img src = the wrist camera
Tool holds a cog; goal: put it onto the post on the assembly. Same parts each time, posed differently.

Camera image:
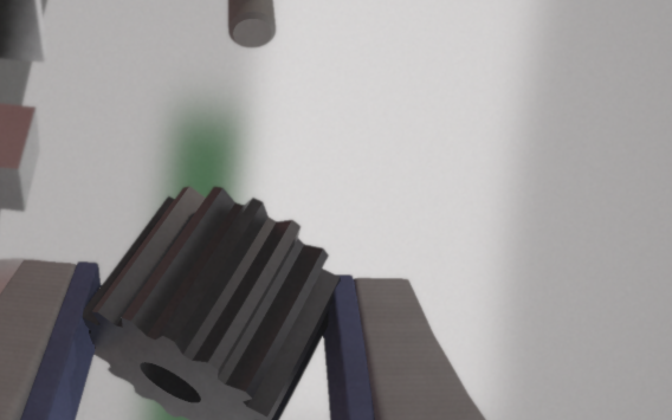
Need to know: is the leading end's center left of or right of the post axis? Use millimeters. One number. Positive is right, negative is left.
-1.5
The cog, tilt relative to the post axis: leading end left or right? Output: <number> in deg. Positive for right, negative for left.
28
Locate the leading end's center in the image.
(247, 258)
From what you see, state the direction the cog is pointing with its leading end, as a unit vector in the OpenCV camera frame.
[0.50, -0.66, 0.55]

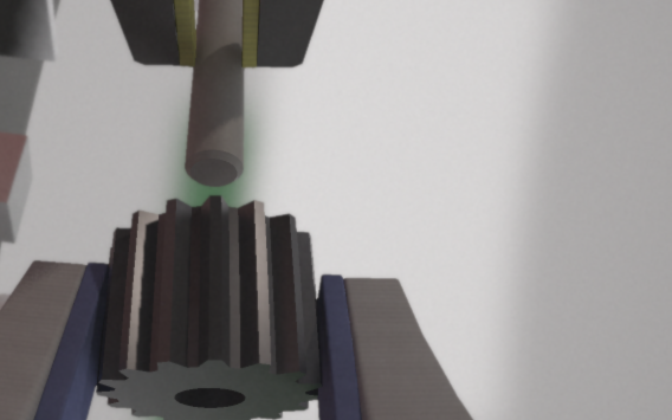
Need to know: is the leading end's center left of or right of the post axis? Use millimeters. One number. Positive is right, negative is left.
0.2
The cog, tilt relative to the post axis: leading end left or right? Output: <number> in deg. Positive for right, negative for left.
-2
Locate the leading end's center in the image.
(211, 252)
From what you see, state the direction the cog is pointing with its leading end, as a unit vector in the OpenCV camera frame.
[0.03, -0.78, 0.62]
